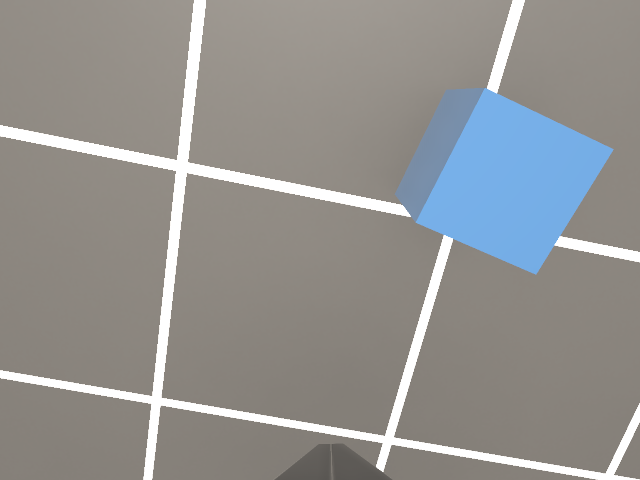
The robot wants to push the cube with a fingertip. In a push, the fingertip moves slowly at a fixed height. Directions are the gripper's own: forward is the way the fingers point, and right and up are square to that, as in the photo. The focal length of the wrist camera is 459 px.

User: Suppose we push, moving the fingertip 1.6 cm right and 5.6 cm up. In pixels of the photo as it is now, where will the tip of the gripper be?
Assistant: (419, 179)

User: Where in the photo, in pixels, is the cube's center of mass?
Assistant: (487, 175)

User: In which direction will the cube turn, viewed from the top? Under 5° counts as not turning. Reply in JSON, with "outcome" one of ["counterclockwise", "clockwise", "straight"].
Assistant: {"outcome": "clockwise"}
